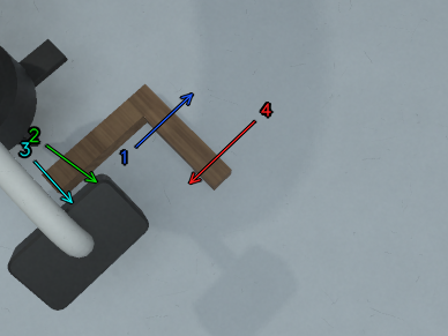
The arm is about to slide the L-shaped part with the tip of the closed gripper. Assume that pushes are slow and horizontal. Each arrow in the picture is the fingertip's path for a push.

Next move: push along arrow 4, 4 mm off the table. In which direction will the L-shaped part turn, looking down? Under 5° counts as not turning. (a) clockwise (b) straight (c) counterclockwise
a
